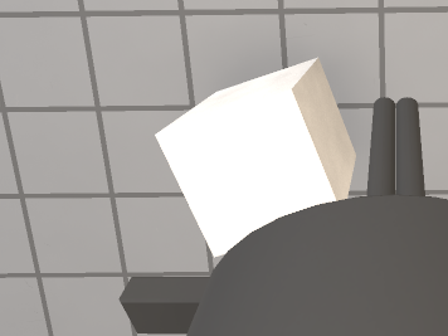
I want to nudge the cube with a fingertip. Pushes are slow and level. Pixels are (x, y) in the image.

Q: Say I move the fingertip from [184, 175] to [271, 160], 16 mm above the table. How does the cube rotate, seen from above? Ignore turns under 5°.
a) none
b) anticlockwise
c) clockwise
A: b
